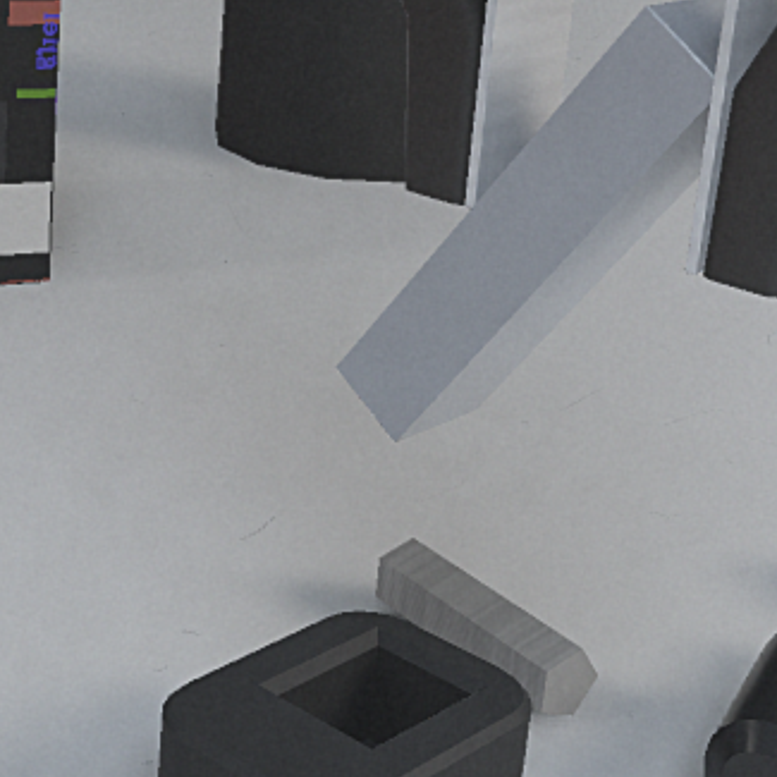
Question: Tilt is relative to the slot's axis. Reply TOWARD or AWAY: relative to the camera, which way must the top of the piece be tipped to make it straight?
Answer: AWAY

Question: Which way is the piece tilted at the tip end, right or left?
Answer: Left

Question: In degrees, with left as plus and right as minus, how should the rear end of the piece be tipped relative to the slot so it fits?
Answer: +28°
